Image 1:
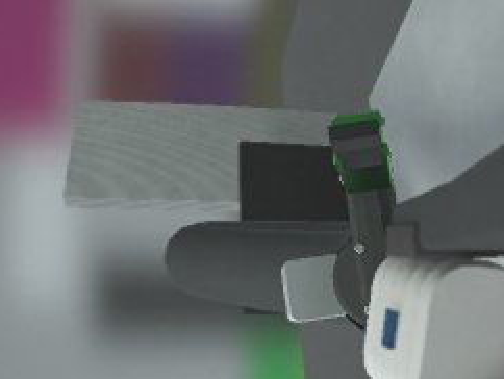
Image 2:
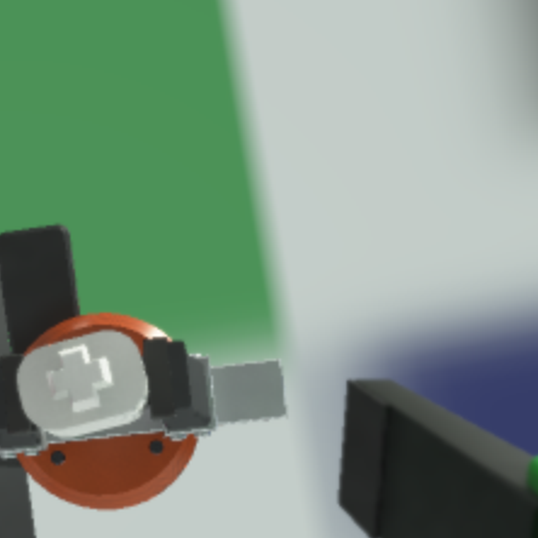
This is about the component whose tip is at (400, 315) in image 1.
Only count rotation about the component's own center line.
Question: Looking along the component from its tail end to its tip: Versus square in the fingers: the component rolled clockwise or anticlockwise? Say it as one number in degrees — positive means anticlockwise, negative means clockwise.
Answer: -7.5
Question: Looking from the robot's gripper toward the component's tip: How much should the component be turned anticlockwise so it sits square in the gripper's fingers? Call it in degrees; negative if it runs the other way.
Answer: 7.5
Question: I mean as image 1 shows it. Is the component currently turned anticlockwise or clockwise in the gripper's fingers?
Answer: clockwise
